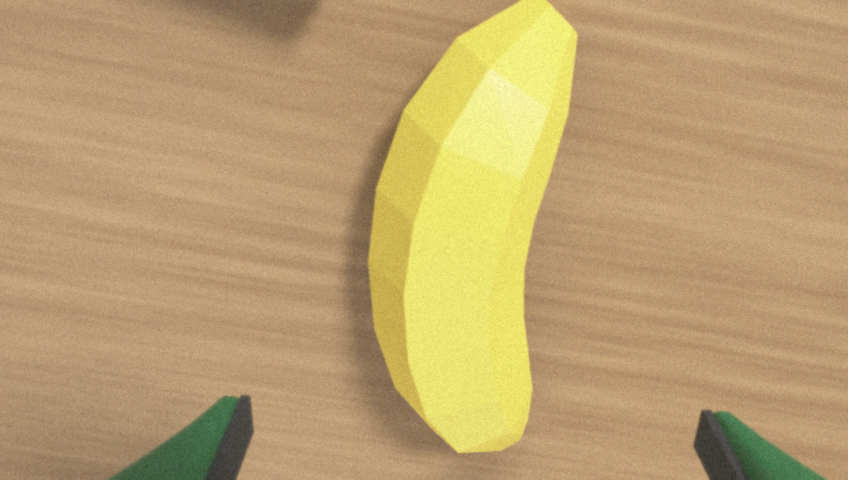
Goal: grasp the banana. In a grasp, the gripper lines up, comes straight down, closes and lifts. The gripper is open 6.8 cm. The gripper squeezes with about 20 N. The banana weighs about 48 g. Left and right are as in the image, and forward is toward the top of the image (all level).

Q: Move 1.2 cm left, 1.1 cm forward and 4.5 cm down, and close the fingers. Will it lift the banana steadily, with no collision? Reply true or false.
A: true
